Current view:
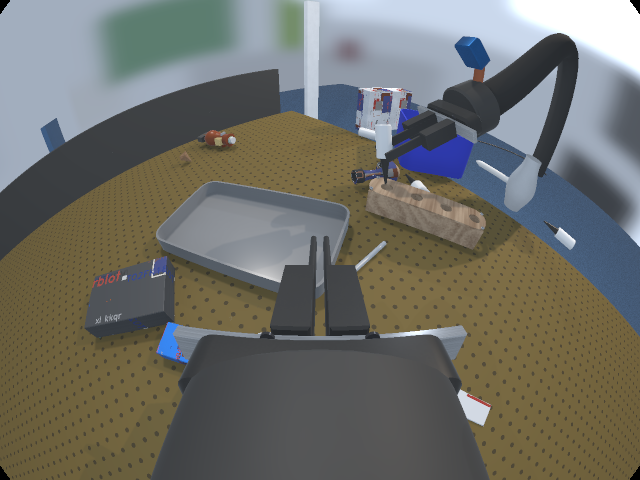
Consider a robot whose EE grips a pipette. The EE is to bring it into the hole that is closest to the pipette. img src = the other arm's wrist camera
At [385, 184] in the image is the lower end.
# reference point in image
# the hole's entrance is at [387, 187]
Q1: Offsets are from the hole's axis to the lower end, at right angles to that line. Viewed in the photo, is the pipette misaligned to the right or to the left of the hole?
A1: Left
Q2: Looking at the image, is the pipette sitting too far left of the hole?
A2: Yes
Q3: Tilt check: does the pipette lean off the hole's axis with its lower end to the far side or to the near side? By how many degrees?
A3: 18° to the near side
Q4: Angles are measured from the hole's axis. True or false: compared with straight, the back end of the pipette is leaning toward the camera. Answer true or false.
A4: false
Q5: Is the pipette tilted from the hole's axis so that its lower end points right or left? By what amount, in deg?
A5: 13° right
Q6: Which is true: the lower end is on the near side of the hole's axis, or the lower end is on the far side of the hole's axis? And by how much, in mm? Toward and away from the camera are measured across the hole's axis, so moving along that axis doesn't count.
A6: Can't tell exactly from this view: somewhere between 1 mm to the near side and 9 mm to the far side. I'd look again from closer, or from another side.
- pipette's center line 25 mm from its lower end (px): [384, 163]
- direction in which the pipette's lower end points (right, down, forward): [0.10, 0.90, 0.42]
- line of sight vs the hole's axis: 59°
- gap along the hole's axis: 2 mm
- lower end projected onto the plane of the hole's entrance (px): [385, 185]
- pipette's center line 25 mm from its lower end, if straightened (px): [389, 165]
